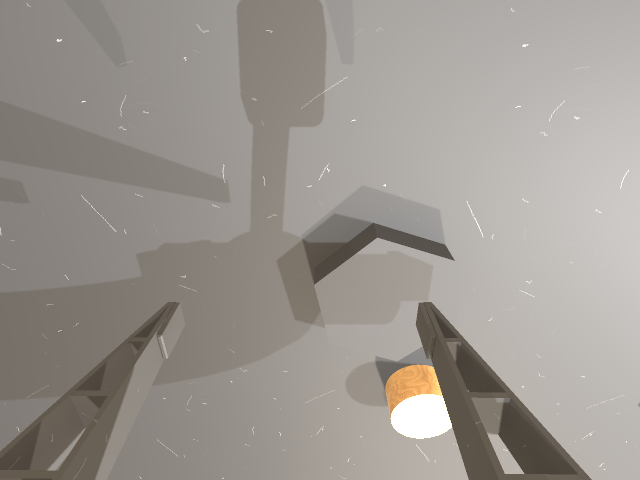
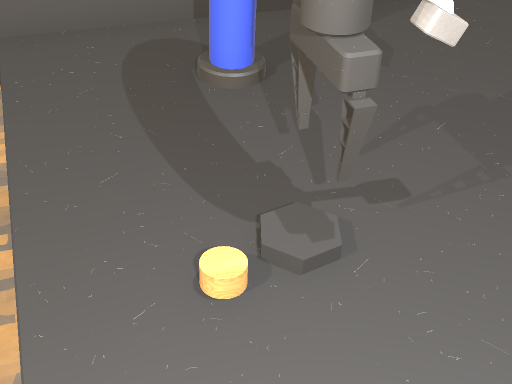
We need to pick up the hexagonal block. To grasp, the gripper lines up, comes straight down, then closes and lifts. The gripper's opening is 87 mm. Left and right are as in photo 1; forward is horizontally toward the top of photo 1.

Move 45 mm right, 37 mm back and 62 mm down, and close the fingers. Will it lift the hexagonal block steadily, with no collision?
Yes.
